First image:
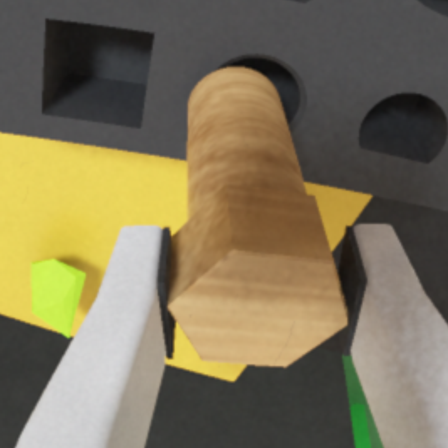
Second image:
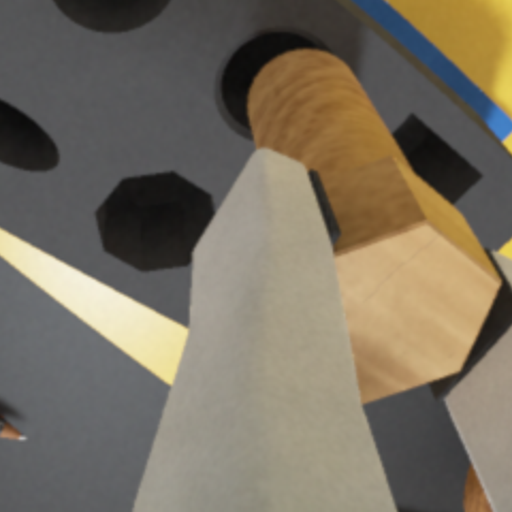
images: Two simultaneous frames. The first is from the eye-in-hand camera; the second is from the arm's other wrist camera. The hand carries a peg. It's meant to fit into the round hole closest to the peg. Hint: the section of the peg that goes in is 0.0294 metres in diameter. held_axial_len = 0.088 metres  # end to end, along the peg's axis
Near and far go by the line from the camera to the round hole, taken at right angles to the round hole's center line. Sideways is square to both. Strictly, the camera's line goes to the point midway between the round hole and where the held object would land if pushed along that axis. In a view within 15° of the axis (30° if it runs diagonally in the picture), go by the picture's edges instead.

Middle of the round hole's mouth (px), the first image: [255, 101]
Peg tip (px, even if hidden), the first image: [233, 106]
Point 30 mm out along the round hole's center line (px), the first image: [257, 148]
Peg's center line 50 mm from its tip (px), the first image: [247, 200]
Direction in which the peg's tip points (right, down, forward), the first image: [-0.07, -0.68, 0.73]
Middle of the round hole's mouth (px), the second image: [278, 87]
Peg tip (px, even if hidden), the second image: [303, 100]
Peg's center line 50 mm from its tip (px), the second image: [343, 198]
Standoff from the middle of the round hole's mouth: 0.26 cm
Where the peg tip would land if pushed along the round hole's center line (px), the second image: [301, 96]
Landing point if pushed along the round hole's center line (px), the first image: [233, 102]

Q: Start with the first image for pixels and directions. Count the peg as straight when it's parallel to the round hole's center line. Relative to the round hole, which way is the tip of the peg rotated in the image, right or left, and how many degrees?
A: Left, 4 degrees

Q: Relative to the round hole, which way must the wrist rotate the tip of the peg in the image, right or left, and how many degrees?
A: Right, 4 degrees

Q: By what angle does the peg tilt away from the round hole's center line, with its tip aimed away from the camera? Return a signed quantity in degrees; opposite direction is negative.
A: -1
